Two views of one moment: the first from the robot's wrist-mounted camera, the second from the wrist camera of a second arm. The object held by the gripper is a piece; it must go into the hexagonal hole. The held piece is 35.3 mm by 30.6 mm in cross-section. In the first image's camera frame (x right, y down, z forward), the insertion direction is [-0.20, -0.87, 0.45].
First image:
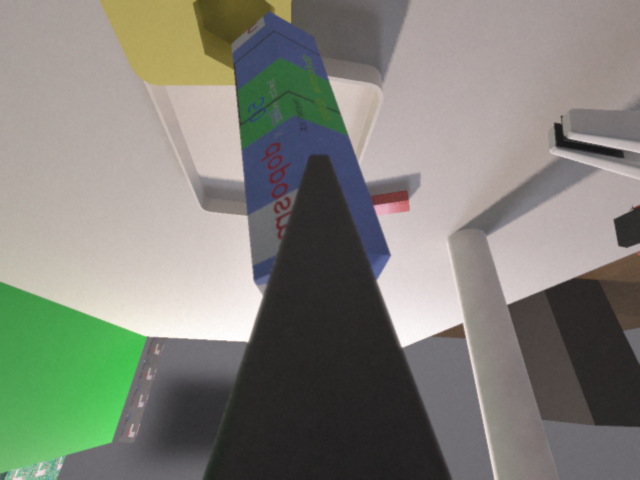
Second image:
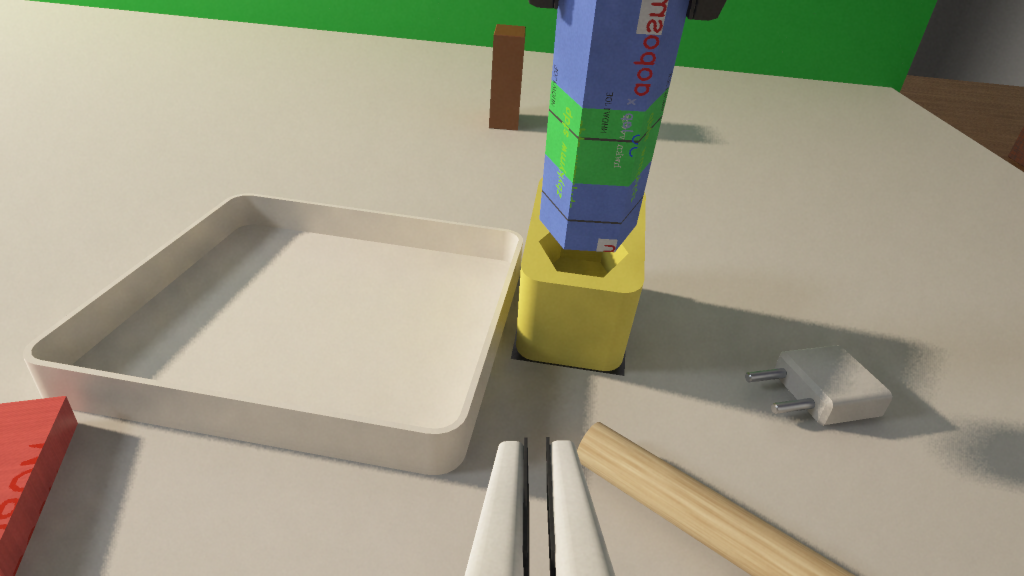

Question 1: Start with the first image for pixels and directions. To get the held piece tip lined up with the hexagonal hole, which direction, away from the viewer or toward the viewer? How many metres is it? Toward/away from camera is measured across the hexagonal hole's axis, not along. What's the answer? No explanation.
0.0014 m toward
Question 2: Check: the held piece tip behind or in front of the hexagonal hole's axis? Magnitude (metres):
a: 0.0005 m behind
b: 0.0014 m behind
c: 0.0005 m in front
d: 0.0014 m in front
b
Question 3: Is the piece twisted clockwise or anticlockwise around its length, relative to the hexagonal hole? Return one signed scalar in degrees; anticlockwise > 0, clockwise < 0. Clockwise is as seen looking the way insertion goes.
6.2
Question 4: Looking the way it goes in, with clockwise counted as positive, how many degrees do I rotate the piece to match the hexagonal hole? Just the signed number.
+6.2
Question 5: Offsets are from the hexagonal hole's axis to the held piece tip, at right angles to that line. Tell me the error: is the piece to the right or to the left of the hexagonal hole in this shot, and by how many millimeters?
To the right, 13.2 millimeters
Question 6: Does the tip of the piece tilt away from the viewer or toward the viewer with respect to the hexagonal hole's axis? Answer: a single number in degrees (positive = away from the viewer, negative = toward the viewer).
0.0
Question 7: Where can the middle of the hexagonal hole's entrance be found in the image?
[238, 31]
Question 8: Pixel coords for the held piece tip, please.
[276, 65]
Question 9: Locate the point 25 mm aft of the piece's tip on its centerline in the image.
[285, 105]
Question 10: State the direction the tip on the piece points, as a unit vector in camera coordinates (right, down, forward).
[-0.20, -0.87, 0.45]
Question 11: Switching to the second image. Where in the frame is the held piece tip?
[587, 222]
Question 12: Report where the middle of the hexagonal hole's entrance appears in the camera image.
[583, 247]
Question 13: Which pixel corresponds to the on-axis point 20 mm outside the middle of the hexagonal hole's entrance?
[589, 208]
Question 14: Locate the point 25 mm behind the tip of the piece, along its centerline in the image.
[597, 164]
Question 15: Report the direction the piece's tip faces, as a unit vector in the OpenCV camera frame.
[-0.03, 0.69, 0.72]
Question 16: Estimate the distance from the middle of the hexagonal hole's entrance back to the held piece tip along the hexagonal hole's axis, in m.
0.0243
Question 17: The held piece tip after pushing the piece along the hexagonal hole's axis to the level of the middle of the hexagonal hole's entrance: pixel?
[580, 269]
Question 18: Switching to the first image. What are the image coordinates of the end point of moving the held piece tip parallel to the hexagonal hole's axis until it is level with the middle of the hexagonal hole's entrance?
[269, 33]
